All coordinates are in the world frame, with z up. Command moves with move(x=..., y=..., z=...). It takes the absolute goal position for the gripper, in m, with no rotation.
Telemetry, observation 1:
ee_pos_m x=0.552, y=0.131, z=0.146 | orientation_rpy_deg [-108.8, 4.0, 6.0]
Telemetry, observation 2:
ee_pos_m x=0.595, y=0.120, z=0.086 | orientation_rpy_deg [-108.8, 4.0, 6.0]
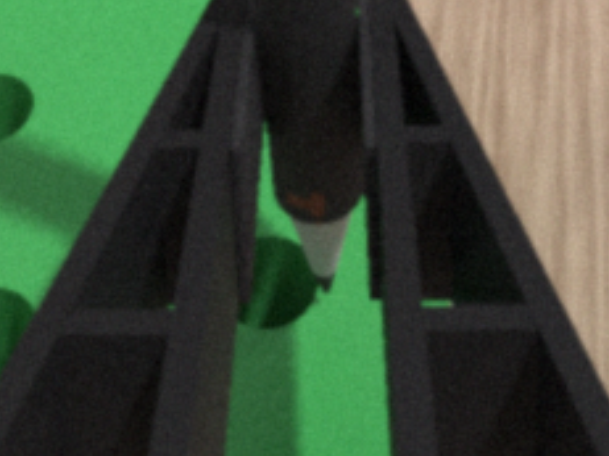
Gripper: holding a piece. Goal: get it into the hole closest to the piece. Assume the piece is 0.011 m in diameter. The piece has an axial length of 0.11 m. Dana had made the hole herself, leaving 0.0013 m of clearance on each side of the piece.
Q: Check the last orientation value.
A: [-108.8, 4.0, 6.0]
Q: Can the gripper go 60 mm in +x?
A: move(x=0.655, y=0.120, z=0.086)
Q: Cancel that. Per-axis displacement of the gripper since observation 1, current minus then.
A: x=0.043, y=-0.011, z=-0.060
